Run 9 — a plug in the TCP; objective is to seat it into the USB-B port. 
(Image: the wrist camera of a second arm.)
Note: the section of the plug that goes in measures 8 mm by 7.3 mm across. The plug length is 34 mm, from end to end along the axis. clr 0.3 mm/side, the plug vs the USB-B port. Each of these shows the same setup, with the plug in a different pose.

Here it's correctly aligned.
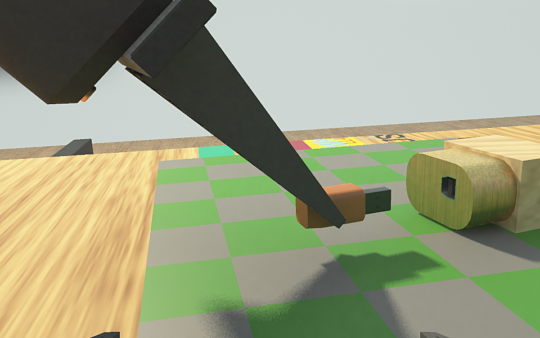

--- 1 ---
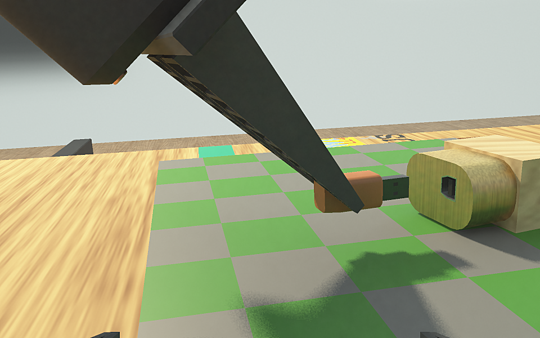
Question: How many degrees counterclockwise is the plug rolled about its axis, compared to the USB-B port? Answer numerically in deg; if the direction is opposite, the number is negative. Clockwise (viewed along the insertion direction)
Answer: 2
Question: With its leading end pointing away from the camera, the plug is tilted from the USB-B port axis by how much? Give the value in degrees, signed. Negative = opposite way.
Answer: -4
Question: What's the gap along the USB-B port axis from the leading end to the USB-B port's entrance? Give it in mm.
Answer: 20.3 mm

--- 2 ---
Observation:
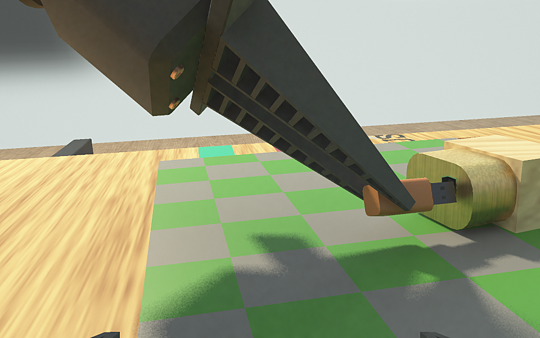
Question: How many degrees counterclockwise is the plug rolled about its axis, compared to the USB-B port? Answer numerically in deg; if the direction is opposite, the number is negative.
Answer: 22
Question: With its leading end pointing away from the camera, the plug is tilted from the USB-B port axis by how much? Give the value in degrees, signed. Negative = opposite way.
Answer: 1
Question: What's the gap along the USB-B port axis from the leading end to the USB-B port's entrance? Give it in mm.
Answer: 2.3 mm

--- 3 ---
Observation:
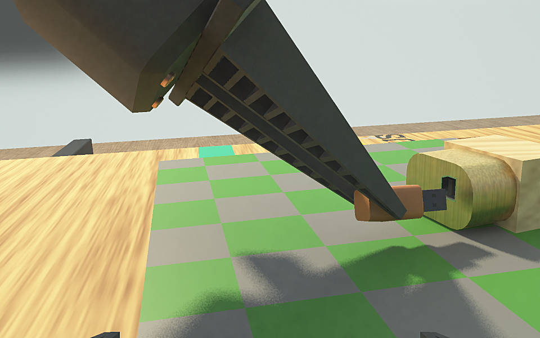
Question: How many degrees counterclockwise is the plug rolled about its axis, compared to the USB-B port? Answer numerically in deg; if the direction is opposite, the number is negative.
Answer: 16
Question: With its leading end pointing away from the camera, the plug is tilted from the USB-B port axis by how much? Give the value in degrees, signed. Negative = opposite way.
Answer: 2
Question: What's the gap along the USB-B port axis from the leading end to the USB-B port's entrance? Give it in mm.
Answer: 6.5 mm

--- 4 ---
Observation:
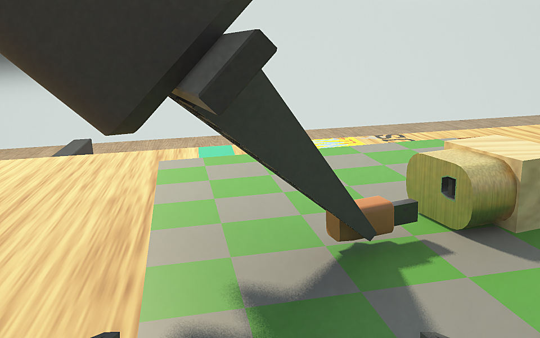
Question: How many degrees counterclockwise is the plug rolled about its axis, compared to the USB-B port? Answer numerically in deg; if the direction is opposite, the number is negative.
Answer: 0
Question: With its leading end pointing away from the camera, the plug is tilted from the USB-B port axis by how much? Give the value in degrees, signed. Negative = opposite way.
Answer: 0
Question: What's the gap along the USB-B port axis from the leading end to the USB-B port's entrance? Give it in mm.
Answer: 16.4 mm

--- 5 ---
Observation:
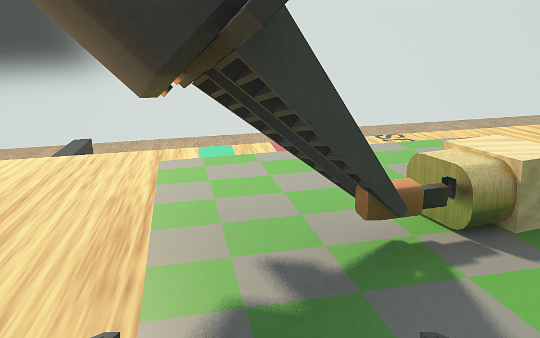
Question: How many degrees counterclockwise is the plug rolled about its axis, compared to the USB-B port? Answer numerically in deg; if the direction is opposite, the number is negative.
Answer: -6
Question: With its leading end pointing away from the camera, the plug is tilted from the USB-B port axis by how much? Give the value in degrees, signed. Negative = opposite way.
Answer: -4
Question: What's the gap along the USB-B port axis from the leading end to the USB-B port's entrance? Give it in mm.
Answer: 3.9 mm

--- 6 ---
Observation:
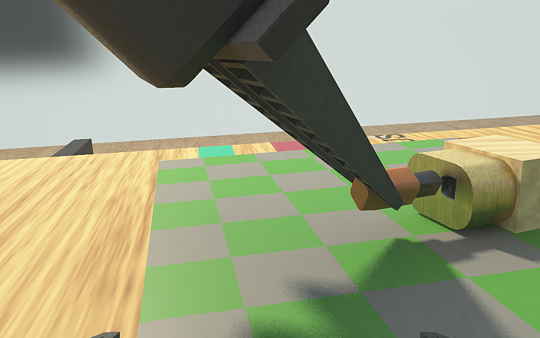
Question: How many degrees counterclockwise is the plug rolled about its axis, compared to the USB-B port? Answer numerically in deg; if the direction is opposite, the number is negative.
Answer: -32
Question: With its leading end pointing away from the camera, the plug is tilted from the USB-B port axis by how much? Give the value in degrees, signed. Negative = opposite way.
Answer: 0
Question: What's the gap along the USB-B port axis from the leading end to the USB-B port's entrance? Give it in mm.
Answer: 3.0 mm

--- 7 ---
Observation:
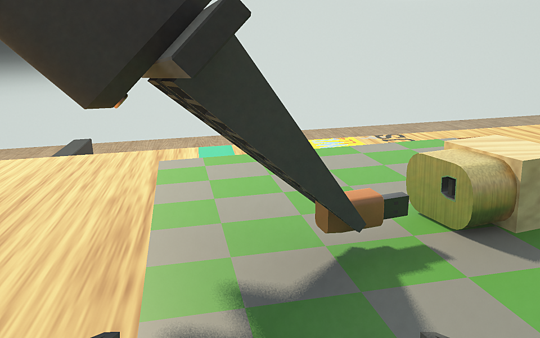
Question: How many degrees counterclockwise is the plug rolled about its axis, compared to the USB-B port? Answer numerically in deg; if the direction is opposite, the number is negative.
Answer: -3
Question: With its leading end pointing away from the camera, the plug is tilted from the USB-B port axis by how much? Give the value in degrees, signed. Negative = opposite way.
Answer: 0
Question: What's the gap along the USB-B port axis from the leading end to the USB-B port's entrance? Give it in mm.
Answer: 20.7 mm
